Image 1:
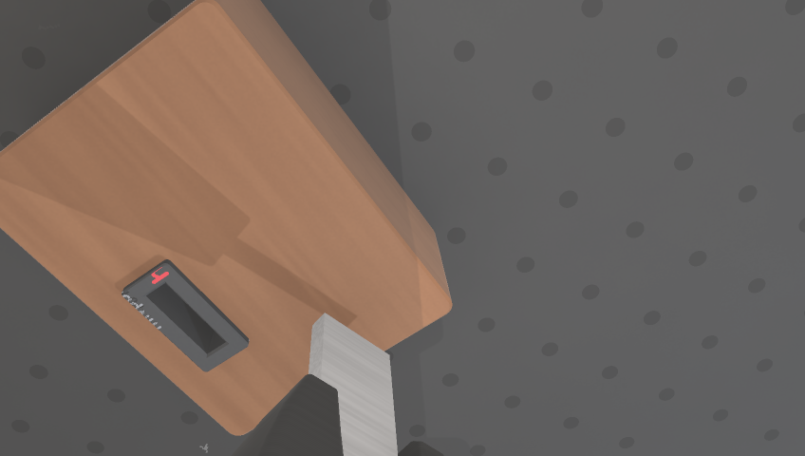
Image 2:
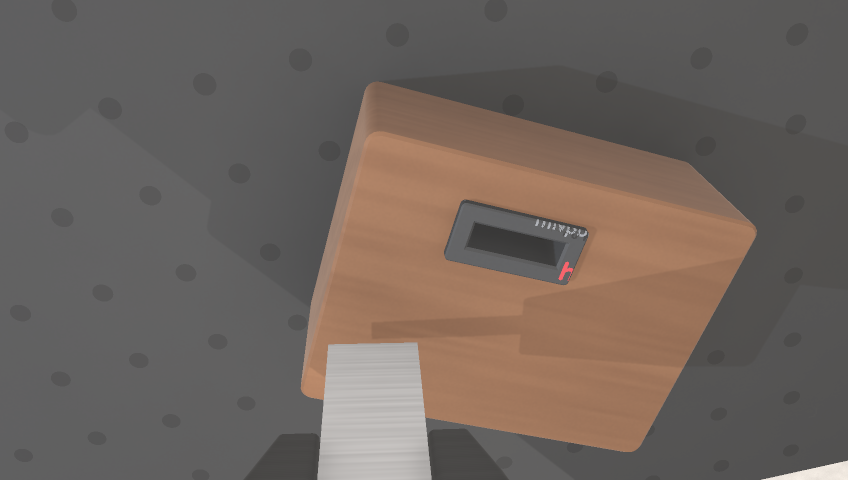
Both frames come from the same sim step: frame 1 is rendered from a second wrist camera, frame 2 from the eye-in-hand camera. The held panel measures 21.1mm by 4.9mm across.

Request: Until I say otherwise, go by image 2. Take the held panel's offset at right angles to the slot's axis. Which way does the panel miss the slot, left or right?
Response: left
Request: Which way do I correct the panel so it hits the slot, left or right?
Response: right
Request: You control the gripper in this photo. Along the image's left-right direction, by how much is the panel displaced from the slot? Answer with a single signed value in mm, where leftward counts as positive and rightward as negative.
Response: +37.9 mm
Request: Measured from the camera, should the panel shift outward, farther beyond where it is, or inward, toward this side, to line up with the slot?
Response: Inward
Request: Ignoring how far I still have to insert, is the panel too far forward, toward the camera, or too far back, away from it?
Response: It's too far back.
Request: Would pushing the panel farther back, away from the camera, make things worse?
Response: Yes
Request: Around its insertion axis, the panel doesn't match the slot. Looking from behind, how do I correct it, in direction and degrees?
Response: Clockwise by 15°
